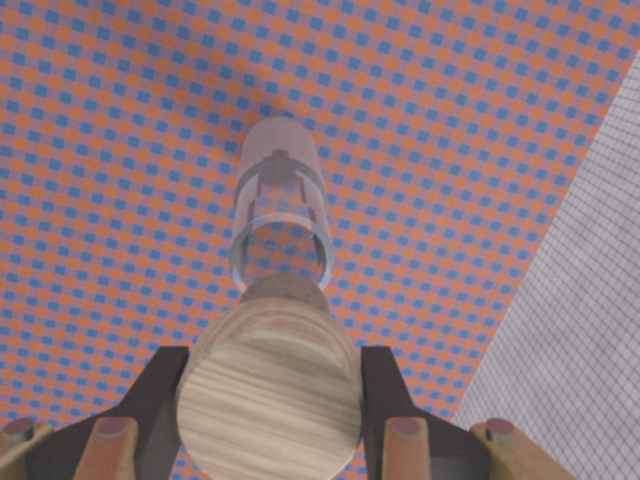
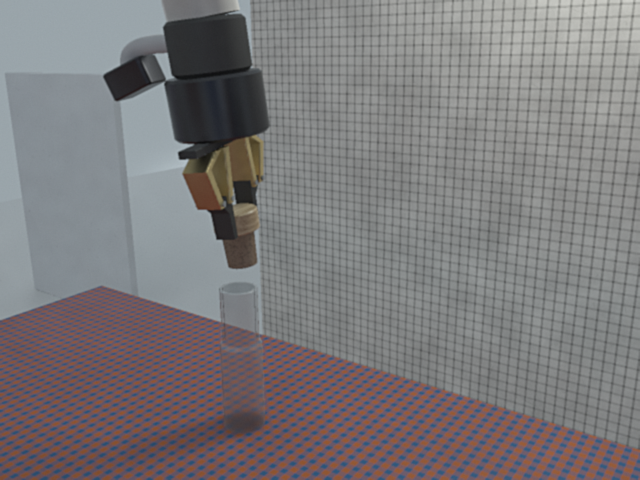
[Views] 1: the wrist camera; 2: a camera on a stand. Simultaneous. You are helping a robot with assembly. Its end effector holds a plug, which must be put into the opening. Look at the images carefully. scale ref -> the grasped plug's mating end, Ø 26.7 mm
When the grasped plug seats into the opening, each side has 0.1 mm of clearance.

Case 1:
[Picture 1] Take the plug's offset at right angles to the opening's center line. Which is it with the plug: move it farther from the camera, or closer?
Move it closer to the camera, 5.1 mm.
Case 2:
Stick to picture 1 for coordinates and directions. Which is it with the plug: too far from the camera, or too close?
Too far from the camera, 5.1 mm.
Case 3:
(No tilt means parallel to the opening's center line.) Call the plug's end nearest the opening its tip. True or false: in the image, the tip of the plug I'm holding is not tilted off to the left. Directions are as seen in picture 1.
True
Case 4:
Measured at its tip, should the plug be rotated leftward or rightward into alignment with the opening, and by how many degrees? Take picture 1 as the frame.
Leftward, 4°
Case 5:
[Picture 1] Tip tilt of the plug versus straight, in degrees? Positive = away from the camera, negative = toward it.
+5°
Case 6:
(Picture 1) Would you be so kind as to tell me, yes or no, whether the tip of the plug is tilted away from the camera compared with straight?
Yes
